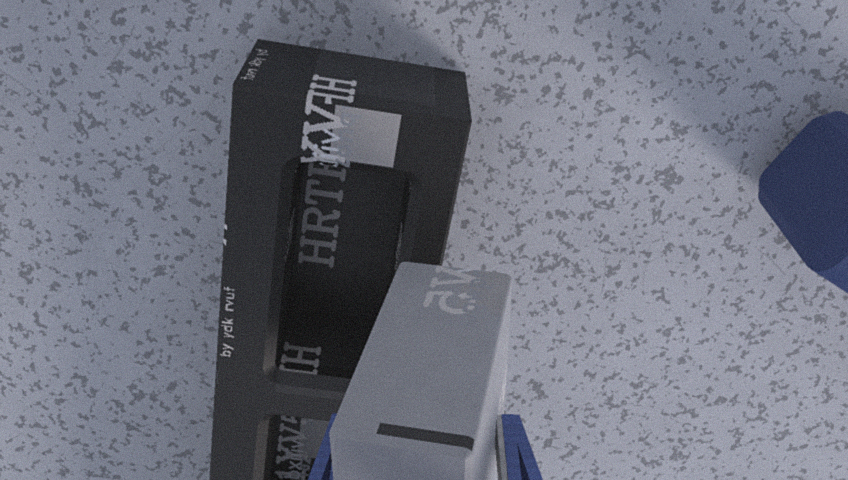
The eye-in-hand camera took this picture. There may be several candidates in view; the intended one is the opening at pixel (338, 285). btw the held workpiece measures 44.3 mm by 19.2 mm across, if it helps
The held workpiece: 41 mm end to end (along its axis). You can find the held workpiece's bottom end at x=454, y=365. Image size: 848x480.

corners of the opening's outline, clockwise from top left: x=293, y=165, x=412, y=182, x=376, y=388, x=272, y=375
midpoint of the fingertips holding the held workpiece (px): x=425, y=426
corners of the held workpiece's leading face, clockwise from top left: x=405, y=263, x=507, y=275, x=496, y=455, x=409, y=442
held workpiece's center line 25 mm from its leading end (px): x=425, y=468
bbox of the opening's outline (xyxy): [272, 165, 412, 388]
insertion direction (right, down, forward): [0.00, -0.50, 0.87]
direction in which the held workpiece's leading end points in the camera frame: [0.21, -0.53, 0.82]
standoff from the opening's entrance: 8.3 mm
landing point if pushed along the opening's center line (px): x=452, y=338
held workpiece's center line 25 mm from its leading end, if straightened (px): x=459, y=465

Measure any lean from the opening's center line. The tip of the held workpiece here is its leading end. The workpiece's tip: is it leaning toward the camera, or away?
toward

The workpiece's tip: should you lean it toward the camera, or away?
away

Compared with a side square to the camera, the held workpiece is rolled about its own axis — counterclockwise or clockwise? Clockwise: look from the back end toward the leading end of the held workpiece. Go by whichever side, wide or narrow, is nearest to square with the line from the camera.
counterclockwise

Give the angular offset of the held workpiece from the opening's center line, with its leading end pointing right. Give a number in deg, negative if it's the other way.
12

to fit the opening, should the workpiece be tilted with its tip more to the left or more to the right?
left

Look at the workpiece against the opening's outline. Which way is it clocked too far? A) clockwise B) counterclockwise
B

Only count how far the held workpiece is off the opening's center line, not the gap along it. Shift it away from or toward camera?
Toward

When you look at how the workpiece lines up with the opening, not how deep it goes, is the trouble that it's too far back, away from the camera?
Yes
